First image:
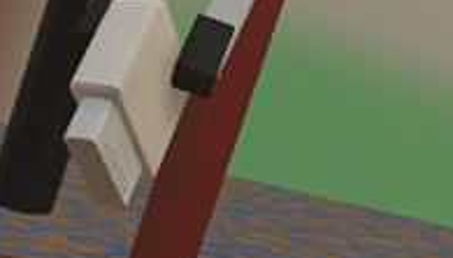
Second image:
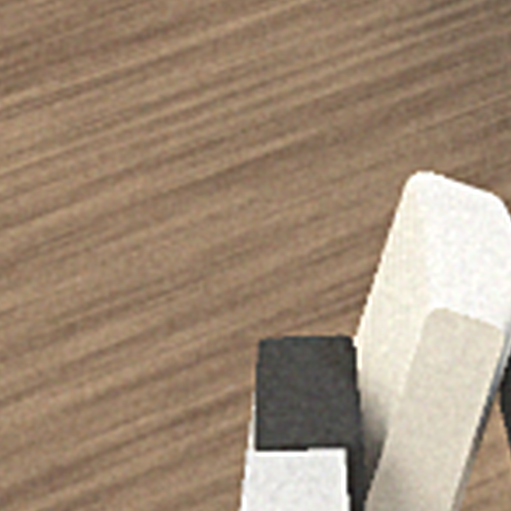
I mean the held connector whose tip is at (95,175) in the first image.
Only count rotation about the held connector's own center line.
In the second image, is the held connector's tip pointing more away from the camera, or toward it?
away
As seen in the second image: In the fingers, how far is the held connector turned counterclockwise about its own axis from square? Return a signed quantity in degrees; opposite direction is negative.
-20.7
